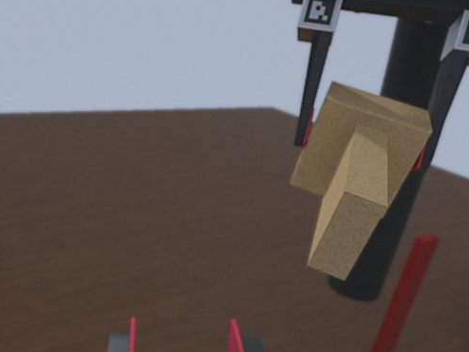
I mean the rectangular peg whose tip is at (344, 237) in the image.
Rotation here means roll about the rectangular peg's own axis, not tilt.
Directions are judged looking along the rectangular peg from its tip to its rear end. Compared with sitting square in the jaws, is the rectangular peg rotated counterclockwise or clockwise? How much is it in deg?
Clockwise, 8°
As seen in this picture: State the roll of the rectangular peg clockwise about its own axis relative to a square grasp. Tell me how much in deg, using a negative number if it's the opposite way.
8
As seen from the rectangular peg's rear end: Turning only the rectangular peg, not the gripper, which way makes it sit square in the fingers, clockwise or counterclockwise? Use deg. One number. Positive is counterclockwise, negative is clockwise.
-8
